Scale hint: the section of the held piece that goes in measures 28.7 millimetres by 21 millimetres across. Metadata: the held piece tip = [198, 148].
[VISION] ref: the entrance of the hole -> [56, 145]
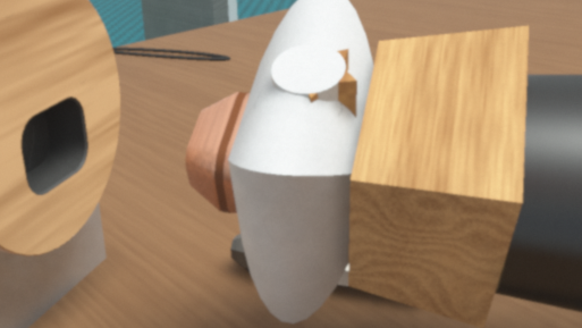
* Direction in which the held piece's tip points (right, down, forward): [-0.93, -0.13, 0.34]
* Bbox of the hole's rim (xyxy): [22, 99, 87, 192]
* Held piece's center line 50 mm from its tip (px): [405, 170]
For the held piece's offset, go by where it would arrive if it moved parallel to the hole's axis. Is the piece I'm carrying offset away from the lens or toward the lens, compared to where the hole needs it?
It's offset away from the lens.
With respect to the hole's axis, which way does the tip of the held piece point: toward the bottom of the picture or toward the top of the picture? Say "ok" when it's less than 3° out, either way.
ok
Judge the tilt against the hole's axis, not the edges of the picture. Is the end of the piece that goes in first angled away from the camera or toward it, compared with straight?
toward
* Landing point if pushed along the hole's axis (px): [60, 134]
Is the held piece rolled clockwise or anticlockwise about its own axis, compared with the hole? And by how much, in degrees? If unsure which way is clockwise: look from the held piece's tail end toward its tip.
Anticlockwise, 26°
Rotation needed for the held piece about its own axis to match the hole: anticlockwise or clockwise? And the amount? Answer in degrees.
Clockwise, 26°
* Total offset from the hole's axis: 3.2 mm
